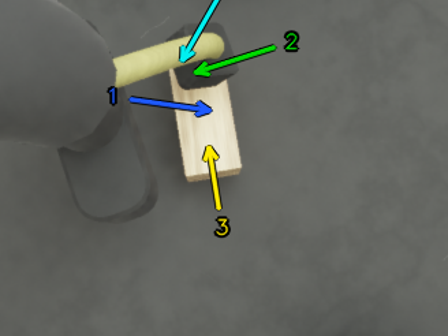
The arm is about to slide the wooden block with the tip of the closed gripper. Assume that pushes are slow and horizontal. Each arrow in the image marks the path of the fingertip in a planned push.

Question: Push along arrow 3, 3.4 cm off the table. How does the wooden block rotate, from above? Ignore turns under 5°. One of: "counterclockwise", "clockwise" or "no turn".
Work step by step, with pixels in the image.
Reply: The push goes from (218, 208) to (209, 147).
In the image, it goes mostly up.
The center of mass is at (203, 110). Projected to the push's height, it's at (202, 106).
The push's line passes through the center of mass.
Pushing up, through the center of mass, slides it with almost no turn.
Answer: no turn
